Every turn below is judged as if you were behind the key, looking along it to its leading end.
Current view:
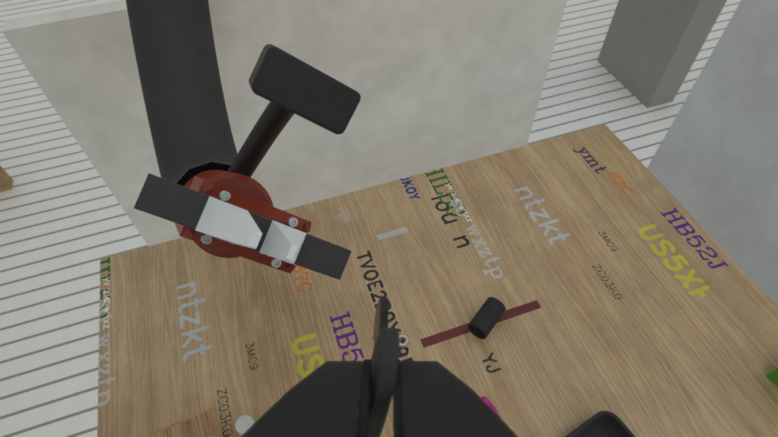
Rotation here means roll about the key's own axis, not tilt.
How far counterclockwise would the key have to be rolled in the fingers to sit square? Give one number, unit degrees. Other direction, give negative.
15
